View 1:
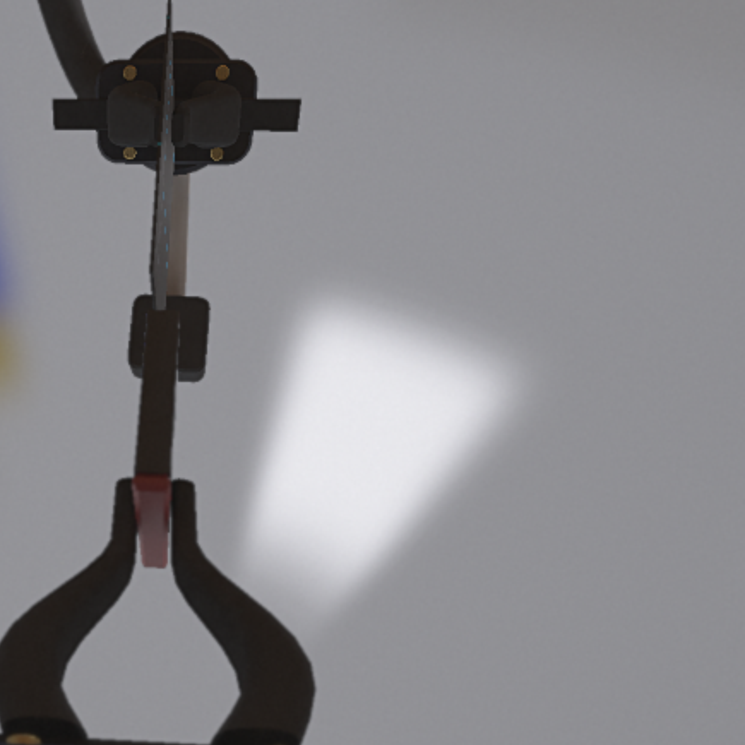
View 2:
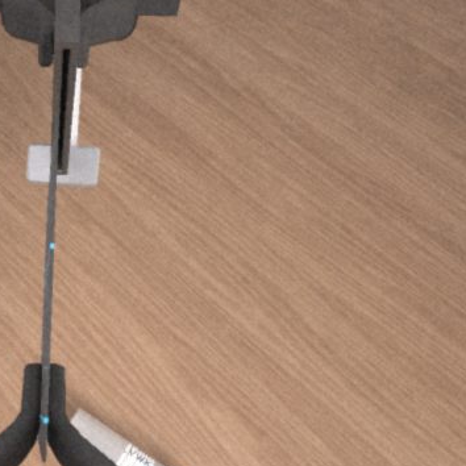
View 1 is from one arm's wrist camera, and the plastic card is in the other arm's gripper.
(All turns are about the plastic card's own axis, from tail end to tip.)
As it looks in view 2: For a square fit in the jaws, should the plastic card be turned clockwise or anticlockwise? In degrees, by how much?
2 degrees anticlockwise

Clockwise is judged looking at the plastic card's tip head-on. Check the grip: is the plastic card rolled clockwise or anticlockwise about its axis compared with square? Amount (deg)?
2 degrees anticlockwise

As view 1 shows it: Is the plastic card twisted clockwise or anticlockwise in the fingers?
anticlockwise
